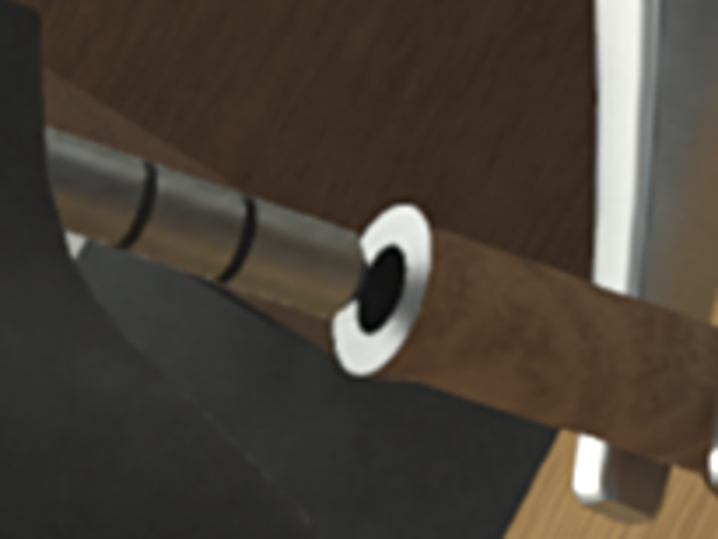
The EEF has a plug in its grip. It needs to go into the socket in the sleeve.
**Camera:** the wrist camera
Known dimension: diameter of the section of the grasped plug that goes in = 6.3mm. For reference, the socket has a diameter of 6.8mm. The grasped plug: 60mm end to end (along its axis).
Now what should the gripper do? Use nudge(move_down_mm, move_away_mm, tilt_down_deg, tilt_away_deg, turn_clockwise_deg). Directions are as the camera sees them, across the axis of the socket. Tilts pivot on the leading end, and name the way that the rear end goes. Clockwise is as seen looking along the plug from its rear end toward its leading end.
nudge(0.0, 0.0, 0, 0, 0)

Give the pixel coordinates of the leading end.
(350, 279)

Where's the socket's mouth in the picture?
(381, 289)

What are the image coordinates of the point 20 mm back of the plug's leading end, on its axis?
(90, 191)

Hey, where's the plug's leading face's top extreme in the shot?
(360, 249)

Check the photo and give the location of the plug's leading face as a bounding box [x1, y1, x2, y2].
[333, 249, 367, 309]

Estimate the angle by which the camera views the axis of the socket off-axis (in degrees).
64 deg

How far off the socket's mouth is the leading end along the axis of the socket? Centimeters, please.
0.2 cm

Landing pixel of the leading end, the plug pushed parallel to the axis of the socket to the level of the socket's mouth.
(381, 289)

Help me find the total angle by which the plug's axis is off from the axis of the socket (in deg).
0 deg
